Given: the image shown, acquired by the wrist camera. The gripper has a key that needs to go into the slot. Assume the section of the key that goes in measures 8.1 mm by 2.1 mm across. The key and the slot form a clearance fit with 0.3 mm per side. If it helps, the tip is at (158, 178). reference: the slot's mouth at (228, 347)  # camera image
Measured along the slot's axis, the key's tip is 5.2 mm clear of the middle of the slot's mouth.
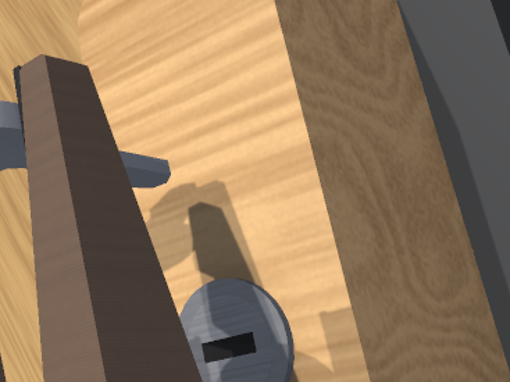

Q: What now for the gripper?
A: Tilt the key's back end 7° away from the camera, pivoting on its tip. Shift the key 23 mm down in the image and 10 mm toward the camera. Then push it straight in.
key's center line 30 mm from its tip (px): (16, 153)
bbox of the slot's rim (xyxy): [201, 331, 257, 363]
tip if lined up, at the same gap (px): (204, 347)
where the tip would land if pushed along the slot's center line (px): (181, 182)
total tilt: 7°
